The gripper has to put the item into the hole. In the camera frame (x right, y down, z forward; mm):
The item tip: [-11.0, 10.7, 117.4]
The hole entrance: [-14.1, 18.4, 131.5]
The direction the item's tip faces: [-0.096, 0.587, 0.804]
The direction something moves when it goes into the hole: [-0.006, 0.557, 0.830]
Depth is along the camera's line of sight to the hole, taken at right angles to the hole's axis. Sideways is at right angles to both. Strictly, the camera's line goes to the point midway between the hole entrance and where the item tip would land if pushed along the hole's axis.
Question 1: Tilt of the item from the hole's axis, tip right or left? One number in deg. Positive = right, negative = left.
-5.5
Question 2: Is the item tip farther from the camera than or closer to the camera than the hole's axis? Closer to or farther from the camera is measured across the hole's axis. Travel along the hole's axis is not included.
Closer
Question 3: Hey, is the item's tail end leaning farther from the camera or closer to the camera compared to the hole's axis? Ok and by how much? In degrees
Farther, 1.2 degrees
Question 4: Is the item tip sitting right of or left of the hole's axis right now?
Right
